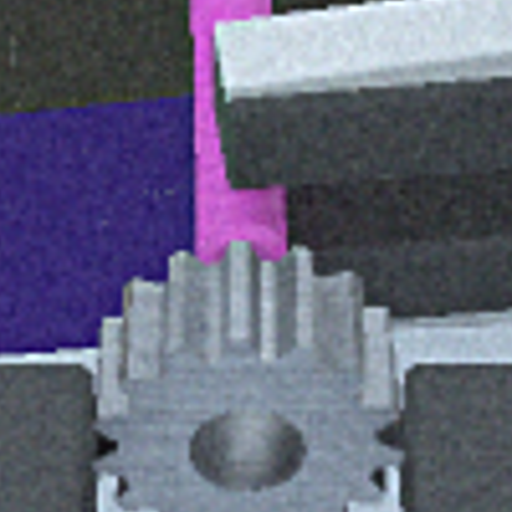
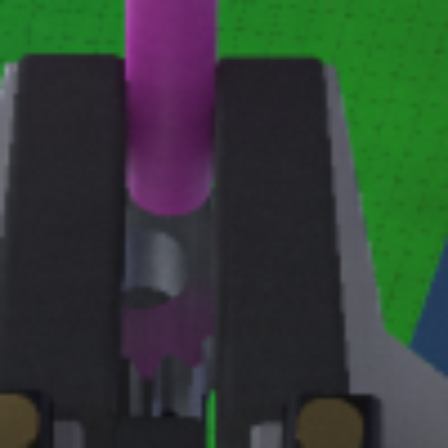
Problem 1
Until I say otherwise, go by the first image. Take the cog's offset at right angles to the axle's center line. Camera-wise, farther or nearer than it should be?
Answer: Nearer
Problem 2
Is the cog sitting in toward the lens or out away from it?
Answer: in
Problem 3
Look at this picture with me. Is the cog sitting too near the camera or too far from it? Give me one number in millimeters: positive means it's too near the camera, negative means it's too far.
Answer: +3 mm
